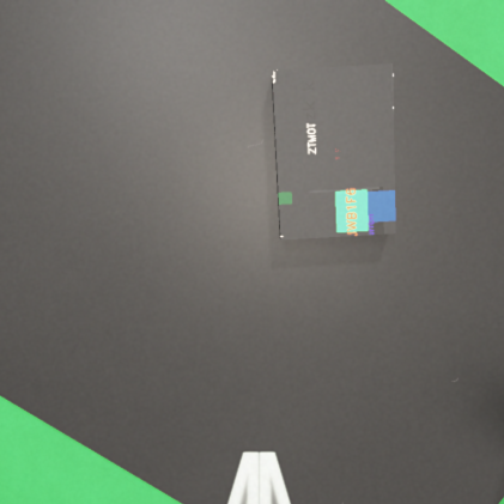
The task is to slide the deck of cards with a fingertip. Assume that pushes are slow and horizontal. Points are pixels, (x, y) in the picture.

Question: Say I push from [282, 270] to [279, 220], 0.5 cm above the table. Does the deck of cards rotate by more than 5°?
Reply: Yes

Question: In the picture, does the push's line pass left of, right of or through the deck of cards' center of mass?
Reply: Left of it
